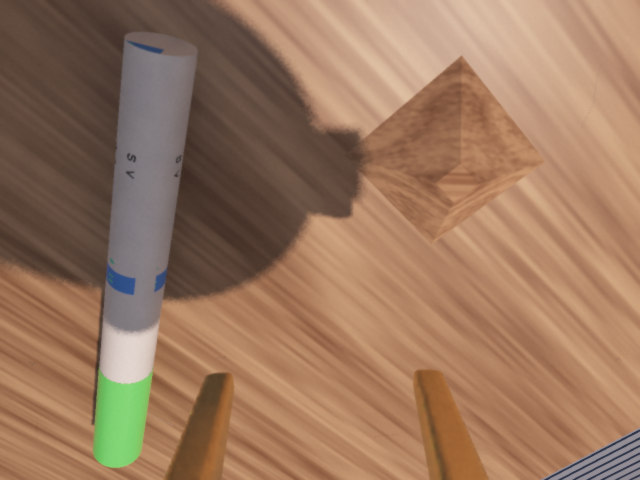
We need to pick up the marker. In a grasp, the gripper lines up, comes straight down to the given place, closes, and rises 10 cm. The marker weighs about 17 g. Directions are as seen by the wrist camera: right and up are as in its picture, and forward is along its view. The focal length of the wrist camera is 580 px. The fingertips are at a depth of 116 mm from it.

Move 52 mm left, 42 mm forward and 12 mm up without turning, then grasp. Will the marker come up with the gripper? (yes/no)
no
